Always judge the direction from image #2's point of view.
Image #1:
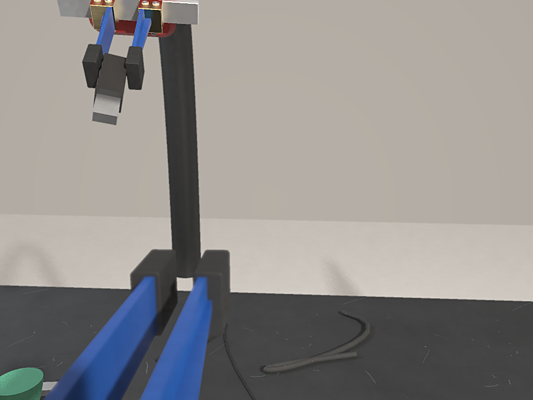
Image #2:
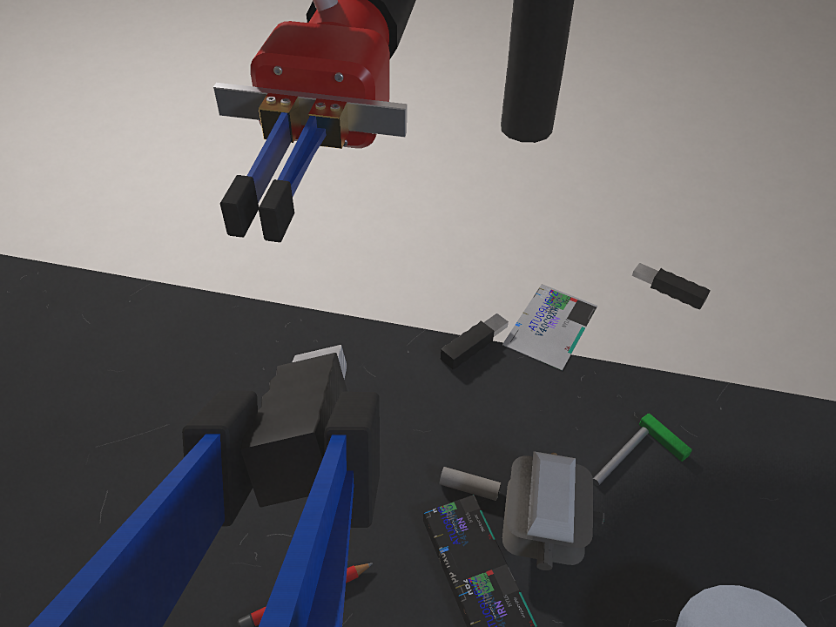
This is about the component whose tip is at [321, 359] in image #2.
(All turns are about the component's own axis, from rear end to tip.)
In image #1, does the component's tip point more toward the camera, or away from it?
toward
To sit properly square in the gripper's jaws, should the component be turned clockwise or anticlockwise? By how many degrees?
clockwise, 13.3°
